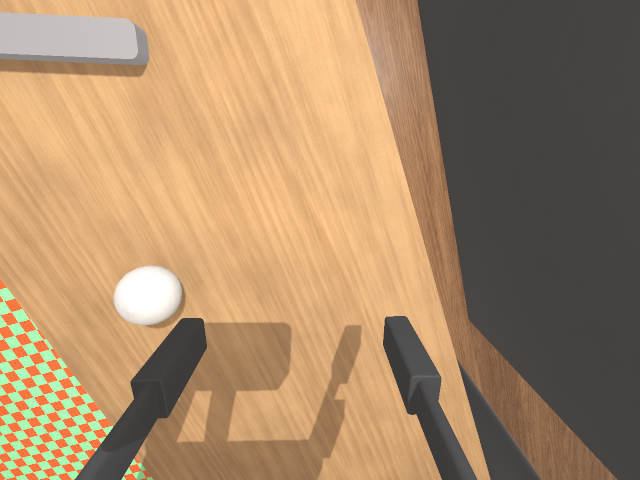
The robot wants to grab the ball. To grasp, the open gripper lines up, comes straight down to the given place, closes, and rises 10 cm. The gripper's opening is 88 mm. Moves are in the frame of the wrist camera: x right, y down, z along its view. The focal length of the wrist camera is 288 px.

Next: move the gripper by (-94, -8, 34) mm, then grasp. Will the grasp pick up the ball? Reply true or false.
true

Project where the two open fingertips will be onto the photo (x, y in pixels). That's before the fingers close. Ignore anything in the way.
(73, 301) and (218, 300)

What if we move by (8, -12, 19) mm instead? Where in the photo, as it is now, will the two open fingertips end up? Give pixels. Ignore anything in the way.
(233, 300) and (390, 299)

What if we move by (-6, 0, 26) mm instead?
(213, 318) and (363, 317)

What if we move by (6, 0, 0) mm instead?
(218, 333) and (396, 331)

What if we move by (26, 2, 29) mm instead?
(268, 321) and (415, 320)
